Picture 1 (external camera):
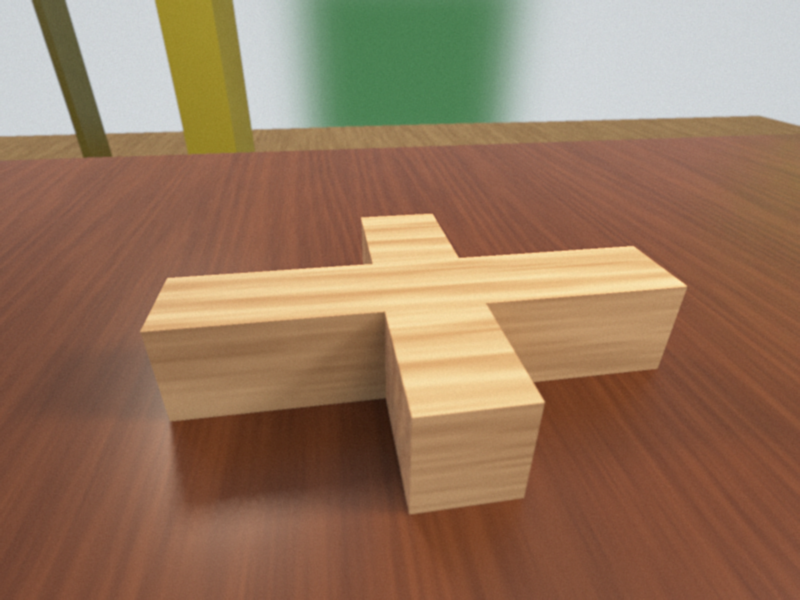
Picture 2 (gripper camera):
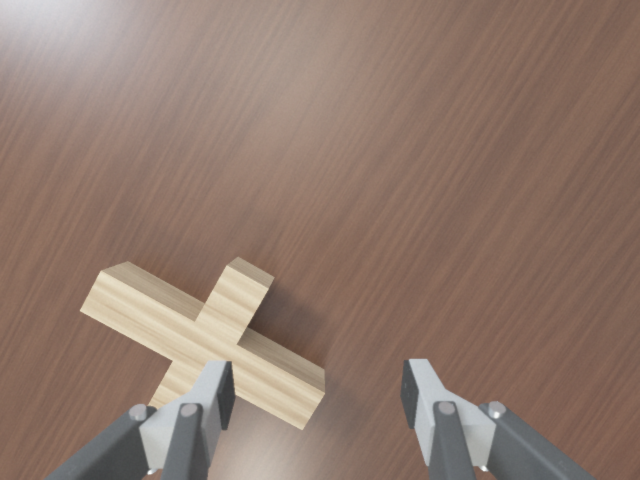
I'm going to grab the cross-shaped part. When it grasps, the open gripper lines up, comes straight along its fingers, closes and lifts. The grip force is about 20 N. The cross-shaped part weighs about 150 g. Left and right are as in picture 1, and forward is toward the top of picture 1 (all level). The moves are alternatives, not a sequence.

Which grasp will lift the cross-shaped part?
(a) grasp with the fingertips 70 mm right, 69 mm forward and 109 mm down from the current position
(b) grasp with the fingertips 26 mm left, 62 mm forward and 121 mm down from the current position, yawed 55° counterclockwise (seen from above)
(b)

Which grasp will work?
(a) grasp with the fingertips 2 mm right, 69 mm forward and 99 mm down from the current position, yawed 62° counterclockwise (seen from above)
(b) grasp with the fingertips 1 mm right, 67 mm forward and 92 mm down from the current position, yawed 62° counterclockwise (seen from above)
(a)

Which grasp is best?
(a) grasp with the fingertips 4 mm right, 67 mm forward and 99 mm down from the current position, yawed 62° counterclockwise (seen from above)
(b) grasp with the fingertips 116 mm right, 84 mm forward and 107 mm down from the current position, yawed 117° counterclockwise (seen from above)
(a)

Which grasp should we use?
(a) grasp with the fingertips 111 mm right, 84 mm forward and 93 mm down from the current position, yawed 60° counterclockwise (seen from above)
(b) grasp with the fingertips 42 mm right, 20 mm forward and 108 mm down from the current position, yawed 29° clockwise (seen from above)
(b)

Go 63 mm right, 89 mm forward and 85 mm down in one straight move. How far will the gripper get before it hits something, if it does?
All the way

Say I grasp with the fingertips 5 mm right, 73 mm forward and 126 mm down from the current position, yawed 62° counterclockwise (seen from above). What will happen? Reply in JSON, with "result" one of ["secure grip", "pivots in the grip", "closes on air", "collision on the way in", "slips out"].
{"result": "secure grip"}

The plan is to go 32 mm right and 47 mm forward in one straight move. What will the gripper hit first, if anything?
Nothing

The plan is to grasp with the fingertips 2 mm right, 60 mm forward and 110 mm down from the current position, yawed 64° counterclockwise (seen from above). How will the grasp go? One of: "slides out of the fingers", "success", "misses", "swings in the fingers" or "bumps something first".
success
